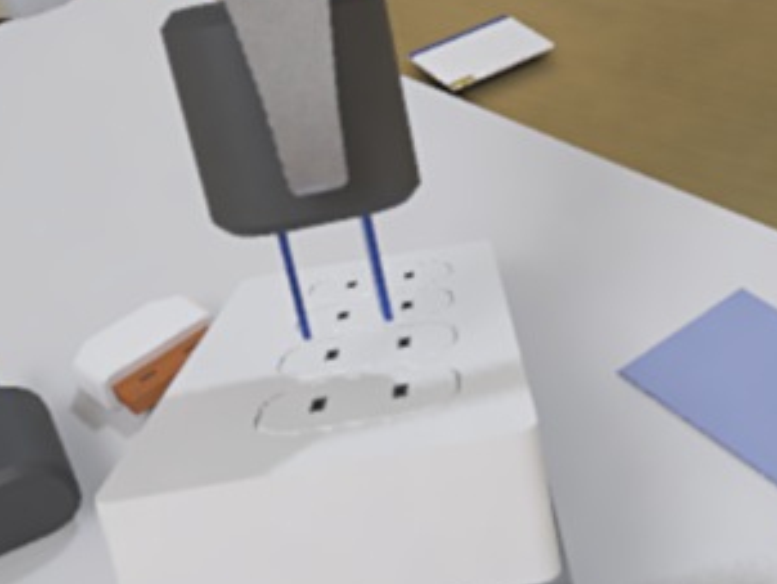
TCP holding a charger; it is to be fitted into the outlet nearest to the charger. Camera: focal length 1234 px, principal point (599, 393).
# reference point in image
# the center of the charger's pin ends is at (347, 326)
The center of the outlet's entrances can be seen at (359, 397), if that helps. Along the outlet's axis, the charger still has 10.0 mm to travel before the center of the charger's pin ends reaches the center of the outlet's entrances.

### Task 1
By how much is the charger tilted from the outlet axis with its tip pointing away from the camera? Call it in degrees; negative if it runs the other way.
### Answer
4
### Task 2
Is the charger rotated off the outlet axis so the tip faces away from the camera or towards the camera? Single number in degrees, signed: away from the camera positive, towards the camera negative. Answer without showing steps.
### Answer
4
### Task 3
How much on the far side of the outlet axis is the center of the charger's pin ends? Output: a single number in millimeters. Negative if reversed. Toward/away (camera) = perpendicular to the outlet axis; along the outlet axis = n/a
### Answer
6.2
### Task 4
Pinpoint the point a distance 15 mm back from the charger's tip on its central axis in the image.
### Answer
(325, 233)
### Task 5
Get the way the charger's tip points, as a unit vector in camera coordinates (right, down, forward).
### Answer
[0.14, 0.91, 0.39]
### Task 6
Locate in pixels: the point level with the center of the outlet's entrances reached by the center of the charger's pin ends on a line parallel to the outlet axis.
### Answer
(359, 386)
